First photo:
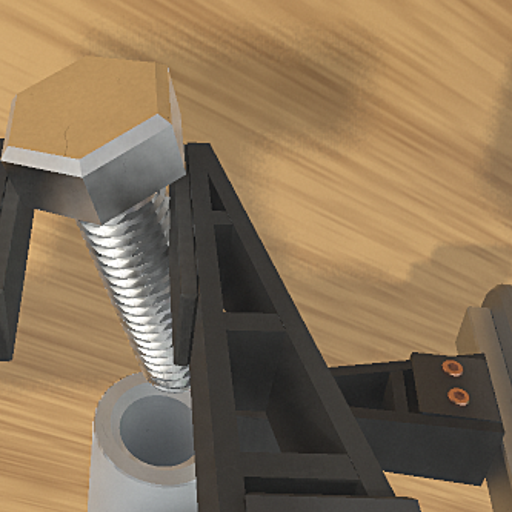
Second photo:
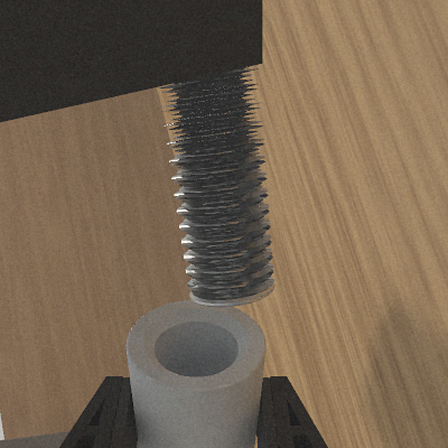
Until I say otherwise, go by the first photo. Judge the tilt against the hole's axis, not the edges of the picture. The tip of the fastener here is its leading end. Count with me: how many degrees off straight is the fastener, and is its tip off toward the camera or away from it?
9 degrees, away from the camera.
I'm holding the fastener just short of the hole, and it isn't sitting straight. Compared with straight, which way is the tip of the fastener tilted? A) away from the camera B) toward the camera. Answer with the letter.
A
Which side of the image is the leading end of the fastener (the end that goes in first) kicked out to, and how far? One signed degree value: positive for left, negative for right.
-17°
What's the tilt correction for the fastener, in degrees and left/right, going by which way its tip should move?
17° left
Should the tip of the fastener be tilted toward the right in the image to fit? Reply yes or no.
no
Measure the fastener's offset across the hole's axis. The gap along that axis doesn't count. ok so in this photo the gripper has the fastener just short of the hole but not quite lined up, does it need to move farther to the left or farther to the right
farther to the left
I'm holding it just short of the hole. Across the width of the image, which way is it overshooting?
To the right.
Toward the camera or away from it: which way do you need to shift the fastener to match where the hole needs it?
Toward
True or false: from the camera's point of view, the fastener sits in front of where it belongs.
False
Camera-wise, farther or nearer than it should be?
Farther
